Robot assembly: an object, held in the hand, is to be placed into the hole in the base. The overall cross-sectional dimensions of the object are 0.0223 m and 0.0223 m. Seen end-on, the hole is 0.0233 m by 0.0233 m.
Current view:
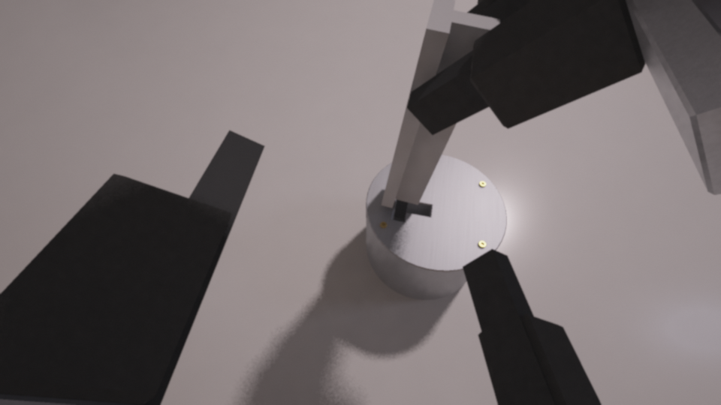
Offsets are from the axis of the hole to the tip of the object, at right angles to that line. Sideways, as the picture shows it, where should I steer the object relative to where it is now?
Further right
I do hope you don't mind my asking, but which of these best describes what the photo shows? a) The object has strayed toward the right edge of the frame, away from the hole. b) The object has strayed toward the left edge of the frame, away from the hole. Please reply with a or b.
b
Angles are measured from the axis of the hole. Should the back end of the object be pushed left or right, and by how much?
Left, 5°
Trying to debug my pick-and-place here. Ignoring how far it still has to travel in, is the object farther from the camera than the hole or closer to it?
Farther
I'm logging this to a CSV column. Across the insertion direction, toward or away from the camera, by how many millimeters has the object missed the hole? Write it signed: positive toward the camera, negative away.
-3
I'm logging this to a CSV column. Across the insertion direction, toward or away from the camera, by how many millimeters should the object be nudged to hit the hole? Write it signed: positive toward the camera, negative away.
3
